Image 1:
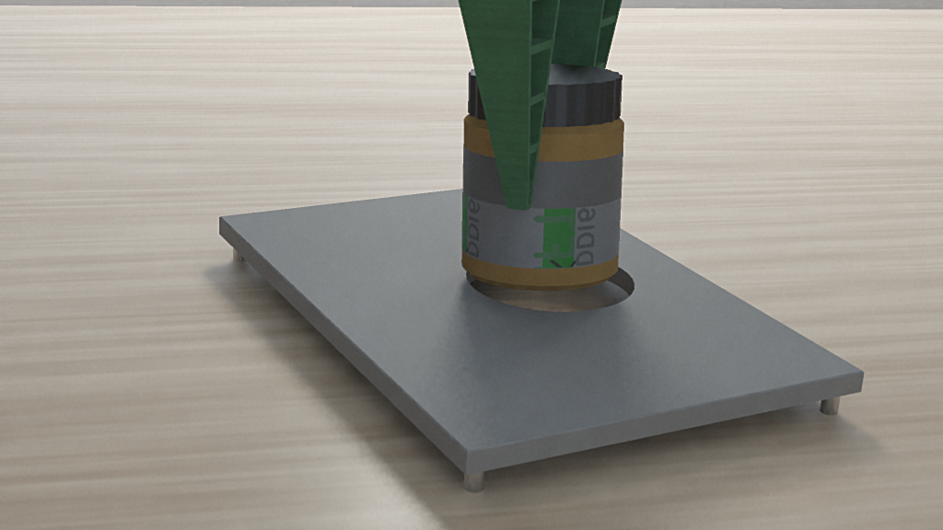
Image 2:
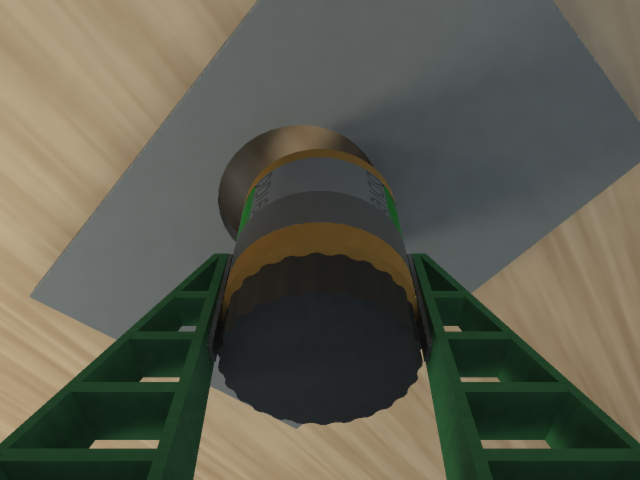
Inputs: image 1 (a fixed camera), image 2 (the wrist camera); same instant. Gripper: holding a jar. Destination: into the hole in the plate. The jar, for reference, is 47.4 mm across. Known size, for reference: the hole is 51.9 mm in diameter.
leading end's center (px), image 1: (539, 271)
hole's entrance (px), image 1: (550, 278)
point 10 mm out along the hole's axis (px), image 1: (552, 248)
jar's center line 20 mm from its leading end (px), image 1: (541, 206)
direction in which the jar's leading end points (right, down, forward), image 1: [-0.02, 0.97, 0.26]
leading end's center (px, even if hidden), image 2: (319, 213)
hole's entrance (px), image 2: (300, 202)
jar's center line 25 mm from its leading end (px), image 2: (319, 264)
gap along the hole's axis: 4.3 mm
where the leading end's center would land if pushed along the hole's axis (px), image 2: (318, 207)
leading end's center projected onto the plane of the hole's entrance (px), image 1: (538, 284)
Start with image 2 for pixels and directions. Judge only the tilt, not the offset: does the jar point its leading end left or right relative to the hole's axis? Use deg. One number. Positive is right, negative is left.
5
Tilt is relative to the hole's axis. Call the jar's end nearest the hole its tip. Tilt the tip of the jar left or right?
Left
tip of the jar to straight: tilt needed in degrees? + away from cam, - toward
+3°
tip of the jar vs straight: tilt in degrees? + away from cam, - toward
-3°
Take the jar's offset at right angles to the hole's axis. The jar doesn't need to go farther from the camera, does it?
No, it doesn't.
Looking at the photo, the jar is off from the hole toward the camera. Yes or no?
No
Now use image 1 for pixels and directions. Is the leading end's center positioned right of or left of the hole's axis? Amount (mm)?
3.5 mm left
